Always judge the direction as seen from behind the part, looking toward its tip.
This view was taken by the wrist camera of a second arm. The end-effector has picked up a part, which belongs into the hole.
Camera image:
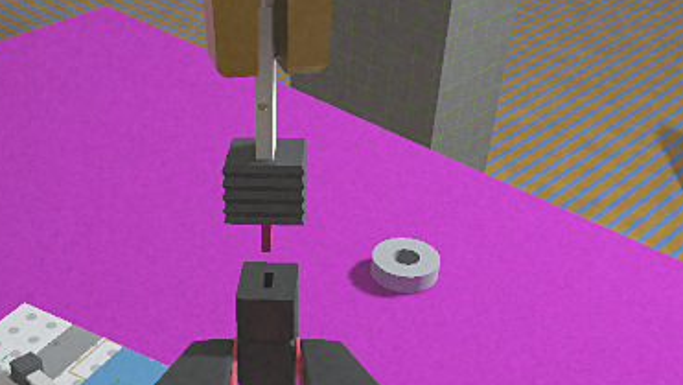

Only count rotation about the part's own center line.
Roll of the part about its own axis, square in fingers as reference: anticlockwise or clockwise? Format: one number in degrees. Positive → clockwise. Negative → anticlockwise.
15
